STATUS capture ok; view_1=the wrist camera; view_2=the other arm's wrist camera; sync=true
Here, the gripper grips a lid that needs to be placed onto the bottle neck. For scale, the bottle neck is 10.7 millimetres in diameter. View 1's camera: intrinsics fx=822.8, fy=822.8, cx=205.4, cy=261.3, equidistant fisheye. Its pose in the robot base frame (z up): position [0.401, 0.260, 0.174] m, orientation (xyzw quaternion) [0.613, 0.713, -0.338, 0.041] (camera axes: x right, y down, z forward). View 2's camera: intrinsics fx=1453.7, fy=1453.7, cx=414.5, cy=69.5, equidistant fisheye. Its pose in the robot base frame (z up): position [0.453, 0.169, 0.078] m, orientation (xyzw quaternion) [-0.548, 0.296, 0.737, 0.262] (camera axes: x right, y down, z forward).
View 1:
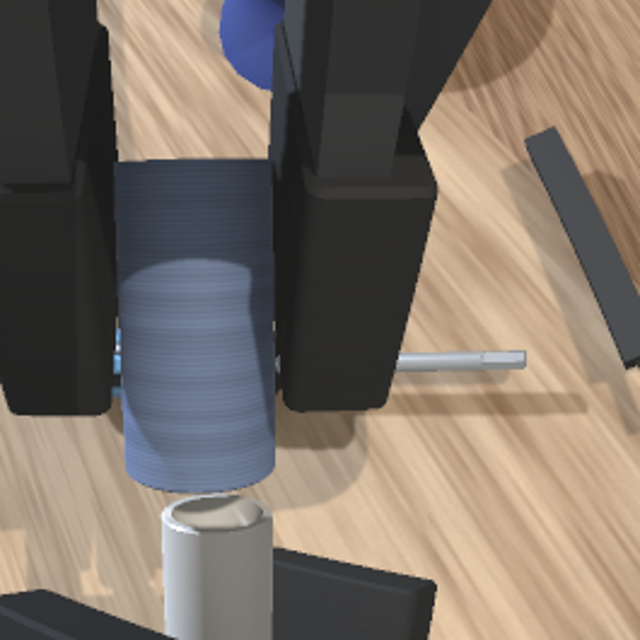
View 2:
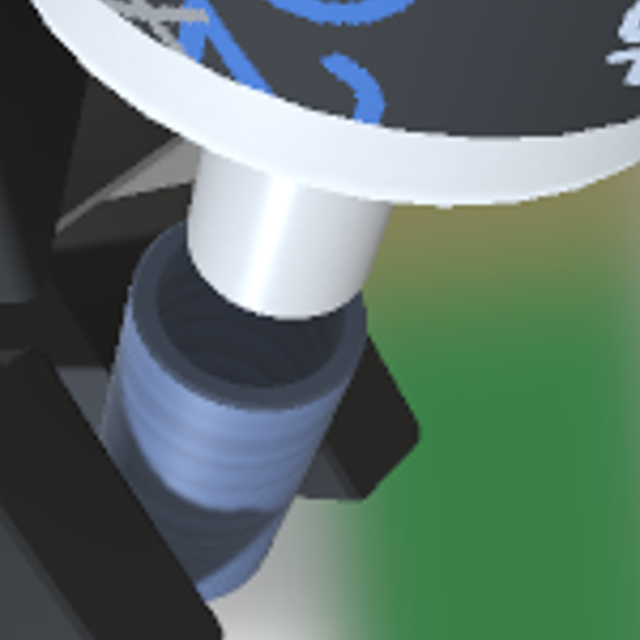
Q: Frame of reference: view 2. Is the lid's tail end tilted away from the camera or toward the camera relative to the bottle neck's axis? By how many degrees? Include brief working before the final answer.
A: Leading end at (251, 304)
20 mm back along its center line: (197, 463)
If it were straight, that would be at (207, 468)
The difference has a component of 2.4 px away from the camera
At about 12.4 px/mm, that's 2.4 / 12.4 = 0.2 mm
Its tail end leans asin(0.2 / 20) = 1° that way, so its leading end points toward the camera
Answer: 1 deg away

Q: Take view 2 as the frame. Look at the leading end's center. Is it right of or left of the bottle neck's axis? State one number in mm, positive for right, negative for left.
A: -0.6

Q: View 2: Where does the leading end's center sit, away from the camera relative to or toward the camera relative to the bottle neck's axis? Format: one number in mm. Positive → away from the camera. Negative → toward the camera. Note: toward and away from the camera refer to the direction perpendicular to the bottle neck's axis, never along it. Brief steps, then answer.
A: View 2: leading end at (251, 304), bottle neck at (280, 242)
View 1: leading end at (200, 467), bottle neck at (217, 512)
Let g be the gap along the axis, d the offset away from view 2's camera, and s the offset to the right in view 2
s ≈ -0.6 mm
In view 2 it looks 4.0 mm out along the axis: 0.63 g - 0.78 d = 4.0
In view 1 it looks 4.3 mm out along the axis: 0.93 g - 0.16 d + 0.32 s = 4.3
Solving: g = 4.6 mm, d = -1.4 mm
Answer: -1.4

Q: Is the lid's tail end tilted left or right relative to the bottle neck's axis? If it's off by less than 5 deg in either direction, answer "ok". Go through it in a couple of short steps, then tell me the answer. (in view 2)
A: Leading end at (251, 304)
20 mm back along its center line: (197, 463)
If it were straight, that would be at (207, 468)
The difference has a component of 10.5 px left
At about 14.5 px/mm, that's 10.5 / 14.5 = 0.7 mm
Its tail end leans asin(0.7 / 20) = 2° that way, so its leading end points right
Answer: ok

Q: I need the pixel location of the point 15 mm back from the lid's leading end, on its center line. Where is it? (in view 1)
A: (196, 311)

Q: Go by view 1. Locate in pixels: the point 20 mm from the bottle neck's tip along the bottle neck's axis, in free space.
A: (214, 305)

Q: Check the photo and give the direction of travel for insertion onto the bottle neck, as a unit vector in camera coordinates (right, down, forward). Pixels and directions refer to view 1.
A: [0.02, 1.00, 0.06]

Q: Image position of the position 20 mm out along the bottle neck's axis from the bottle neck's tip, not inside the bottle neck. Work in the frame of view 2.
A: (229, 421)

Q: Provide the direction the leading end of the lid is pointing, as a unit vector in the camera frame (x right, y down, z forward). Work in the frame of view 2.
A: [0.27, -0.68, -0.68]

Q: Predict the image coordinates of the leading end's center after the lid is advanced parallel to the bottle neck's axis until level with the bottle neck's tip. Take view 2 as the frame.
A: (264, 257)

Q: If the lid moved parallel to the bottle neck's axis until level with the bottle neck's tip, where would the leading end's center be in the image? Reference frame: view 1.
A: (201, 512)
